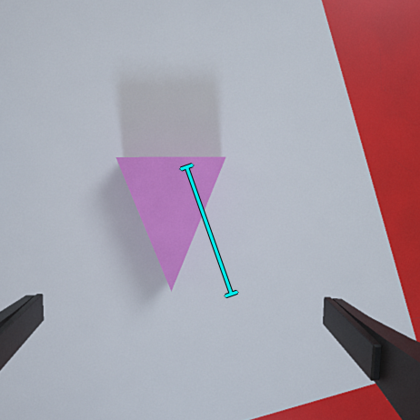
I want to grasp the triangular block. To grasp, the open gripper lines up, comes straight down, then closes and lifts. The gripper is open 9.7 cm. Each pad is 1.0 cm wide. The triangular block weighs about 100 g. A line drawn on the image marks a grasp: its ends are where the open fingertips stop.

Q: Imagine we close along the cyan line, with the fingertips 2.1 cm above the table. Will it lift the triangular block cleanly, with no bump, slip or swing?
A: No.
